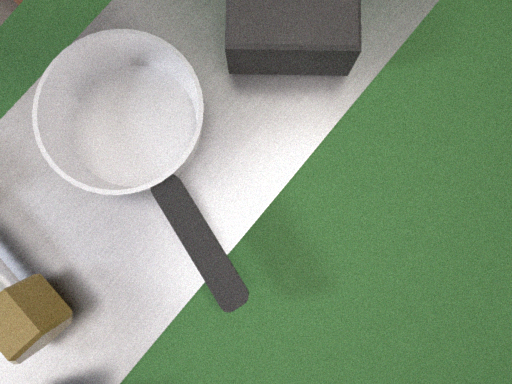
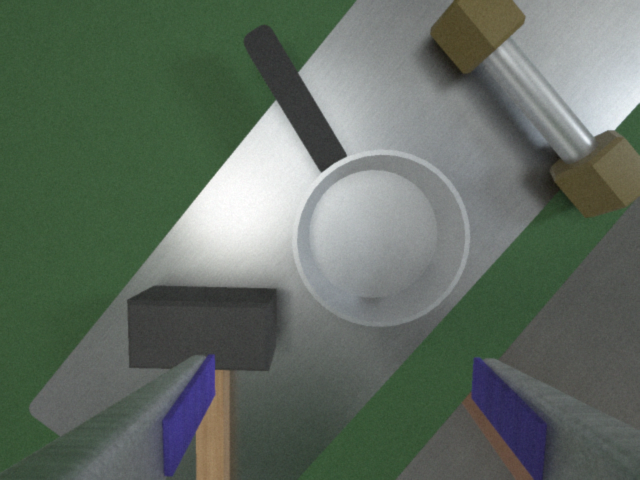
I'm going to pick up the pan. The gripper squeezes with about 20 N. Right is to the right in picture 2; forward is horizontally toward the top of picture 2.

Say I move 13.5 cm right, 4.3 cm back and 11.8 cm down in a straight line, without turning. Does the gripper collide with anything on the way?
No
